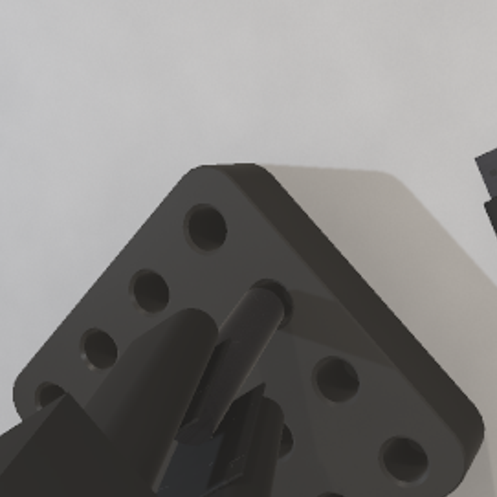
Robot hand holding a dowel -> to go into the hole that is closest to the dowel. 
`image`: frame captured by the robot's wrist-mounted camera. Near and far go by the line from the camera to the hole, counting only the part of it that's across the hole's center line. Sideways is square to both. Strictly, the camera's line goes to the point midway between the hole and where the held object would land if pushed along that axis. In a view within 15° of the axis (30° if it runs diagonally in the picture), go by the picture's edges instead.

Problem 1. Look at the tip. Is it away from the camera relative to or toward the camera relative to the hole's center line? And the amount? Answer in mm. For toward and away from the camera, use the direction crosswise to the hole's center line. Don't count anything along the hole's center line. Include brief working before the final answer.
Tip at (262,308), hole at (269,304)
Gap along the axis ≈ 3.2 mm
Pushed straight in, it lands at (267,306)
Its miss has a component of 2.5 px away from the camera
Scale that way ≈ 3.1 px/mm
Offset = 2.5 / 3.1 = 0.8 mm
Answer: Away, 0.8 mm

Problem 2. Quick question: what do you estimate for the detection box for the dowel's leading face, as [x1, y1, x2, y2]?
[240, 288, 284, 328]

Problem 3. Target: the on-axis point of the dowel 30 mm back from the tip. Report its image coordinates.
(224,364)

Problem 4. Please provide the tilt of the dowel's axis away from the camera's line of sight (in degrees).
33°

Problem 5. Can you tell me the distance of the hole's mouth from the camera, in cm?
21.1 cm
